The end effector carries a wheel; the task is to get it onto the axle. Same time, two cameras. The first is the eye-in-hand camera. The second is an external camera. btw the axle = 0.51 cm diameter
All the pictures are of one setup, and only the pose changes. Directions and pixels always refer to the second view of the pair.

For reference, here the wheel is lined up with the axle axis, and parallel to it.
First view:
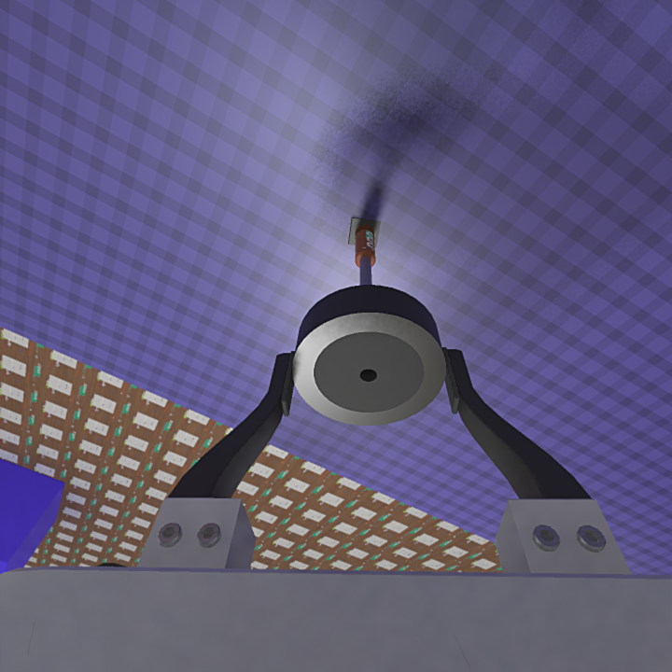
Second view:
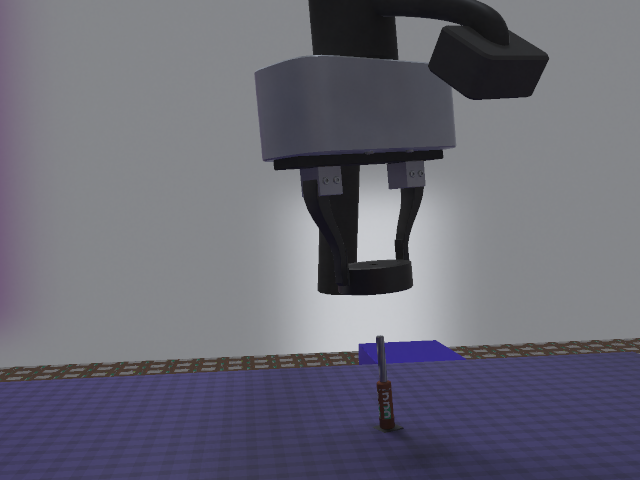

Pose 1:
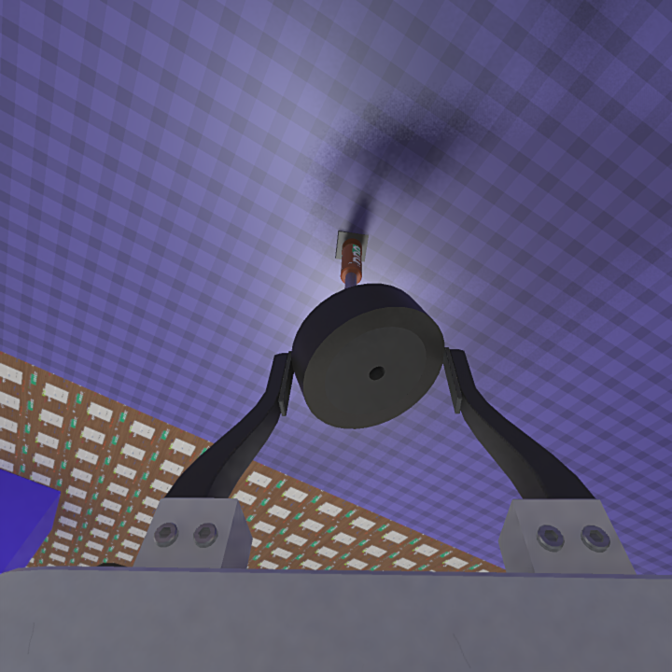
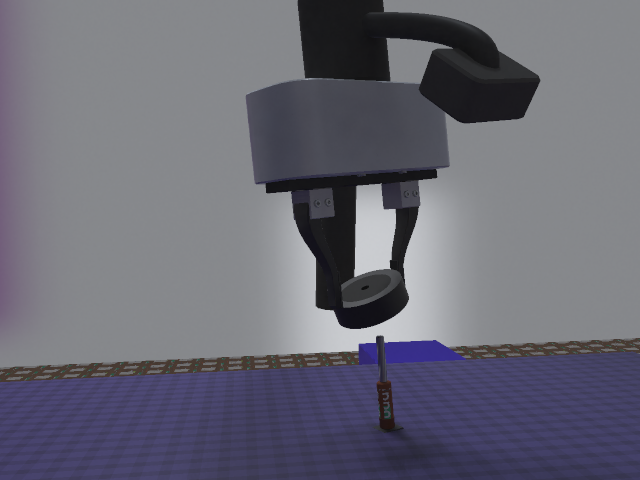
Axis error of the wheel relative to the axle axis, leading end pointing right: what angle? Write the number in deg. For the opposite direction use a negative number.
15

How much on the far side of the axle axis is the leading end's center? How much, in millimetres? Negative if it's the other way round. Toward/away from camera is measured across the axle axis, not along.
-2
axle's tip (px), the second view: (379, 335)
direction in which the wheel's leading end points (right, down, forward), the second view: [0.36, 0.89, 0.30]

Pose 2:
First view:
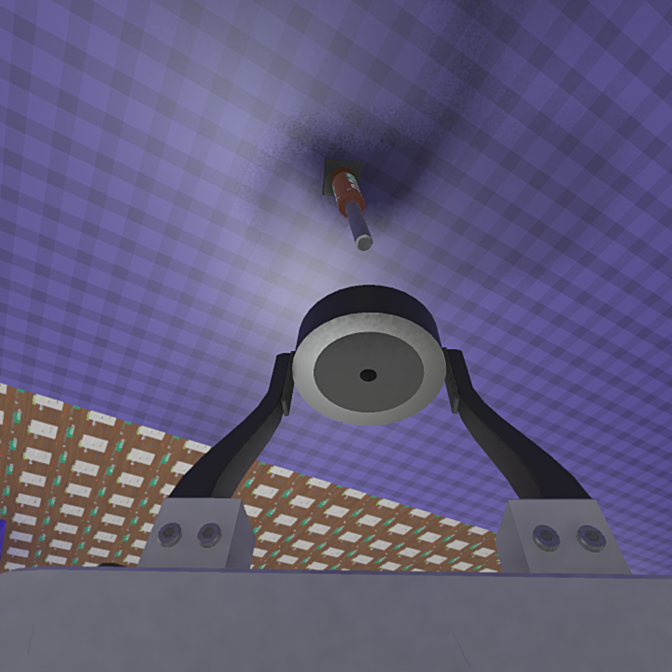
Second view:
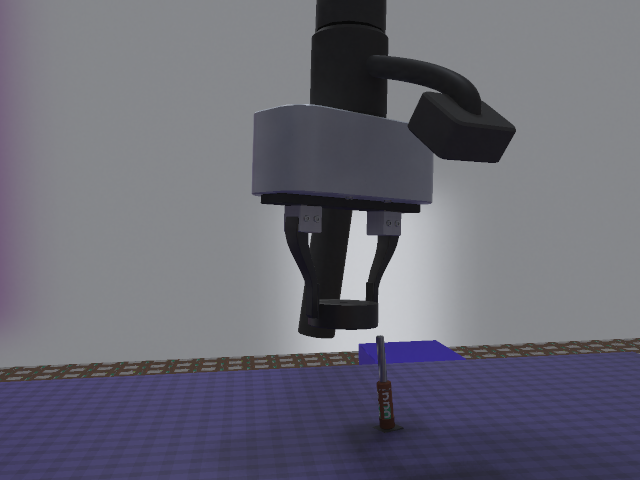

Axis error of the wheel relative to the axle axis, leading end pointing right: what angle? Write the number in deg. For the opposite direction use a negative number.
-6

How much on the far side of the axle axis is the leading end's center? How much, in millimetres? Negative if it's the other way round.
26
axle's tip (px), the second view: (379, 335)
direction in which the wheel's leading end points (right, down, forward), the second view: [-0.03, 1.00, -0.01]
